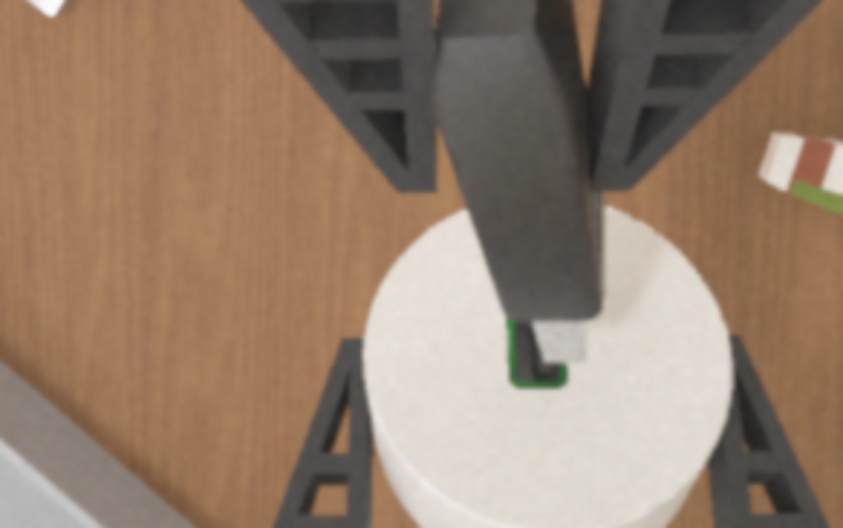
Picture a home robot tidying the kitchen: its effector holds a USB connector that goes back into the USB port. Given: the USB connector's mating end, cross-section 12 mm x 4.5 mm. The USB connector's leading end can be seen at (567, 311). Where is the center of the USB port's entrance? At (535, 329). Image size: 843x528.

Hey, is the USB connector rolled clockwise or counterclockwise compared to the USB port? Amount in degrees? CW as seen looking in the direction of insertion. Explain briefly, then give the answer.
Across its tip, its midline runs from (546, 311) to (588, 311)
Matched to the USB port, that would run from (546, 313) to (588, 309)
So it's rolled about 5° clockwise
Final answer: clockwise, 5 deg

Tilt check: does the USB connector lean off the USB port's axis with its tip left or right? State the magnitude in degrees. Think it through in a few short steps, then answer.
Tip at (567, 311)
50 mm back along its center line: (495, 14)
If it were straight, that would be at (623, 10)
The difference has a component of 125.7 px left
At about 13.93 px/mm, that's 125.7 / 13.93 = 9.0 mm
Its rear end leans asin(9.0 / 50) = 10° that way, so its tip points right
Final answer: right, 10 deg

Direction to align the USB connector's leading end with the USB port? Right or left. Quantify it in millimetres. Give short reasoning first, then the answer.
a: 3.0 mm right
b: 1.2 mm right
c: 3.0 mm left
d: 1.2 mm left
Tip at (567, 311), USB port at (535, 329)
Gap along the axis ≈ 6.0 mm
Pushed straight in, it lands at (562, 334)
Its miss has a component of 27.5 px right
Scale that way ≈ 9.03 px/mm
Offset = 27.5 / 9.03 = 3.0 mm
Final answer: c

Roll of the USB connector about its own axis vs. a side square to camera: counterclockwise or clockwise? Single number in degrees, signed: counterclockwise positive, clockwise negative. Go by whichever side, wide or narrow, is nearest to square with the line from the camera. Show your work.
Across its tip, its midline runs from (546, 311) to (588, 311)
Square to the camera, that would run from (546, 316) to (587, 306)
So it's rolled about 14° clockwise
Final answer: -14

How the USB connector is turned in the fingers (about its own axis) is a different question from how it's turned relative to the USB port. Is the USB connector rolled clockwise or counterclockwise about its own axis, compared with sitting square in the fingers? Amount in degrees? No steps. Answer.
clockwise, 6 deg
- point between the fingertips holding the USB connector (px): (511, 148)
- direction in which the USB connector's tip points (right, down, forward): [0.22, 0.54, 0.81]
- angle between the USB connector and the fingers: 11 deg
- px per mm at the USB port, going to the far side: 8.2
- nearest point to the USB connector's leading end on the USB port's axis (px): (538, 306)
